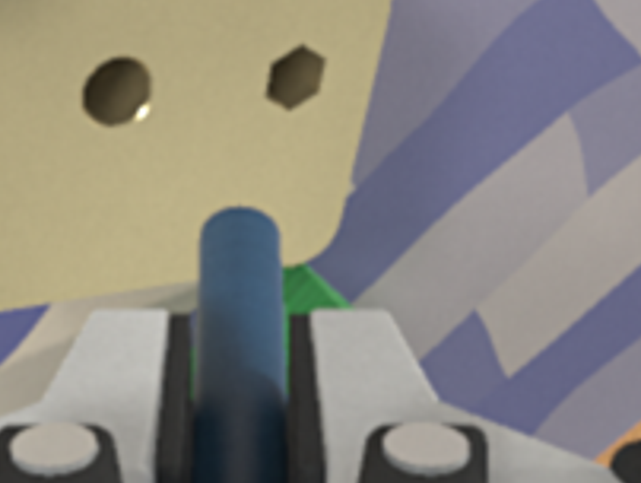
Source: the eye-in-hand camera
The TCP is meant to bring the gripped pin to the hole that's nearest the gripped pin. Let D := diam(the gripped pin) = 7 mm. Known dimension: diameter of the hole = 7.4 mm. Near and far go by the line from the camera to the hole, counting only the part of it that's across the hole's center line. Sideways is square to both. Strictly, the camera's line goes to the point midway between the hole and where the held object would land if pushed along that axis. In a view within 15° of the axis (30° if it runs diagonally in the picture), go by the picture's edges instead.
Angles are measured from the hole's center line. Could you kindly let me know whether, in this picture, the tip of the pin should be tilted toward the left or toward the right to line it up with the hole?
The tip should be tilted toward the left.
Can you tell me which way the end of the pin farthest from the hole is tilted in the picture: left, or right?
Left
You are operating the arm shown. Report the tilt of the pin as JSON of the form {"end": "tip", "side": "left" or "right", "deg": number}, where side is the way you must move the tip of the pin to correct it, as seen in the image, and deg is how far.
{"end": "tip", "side": "left", "deg": 23}
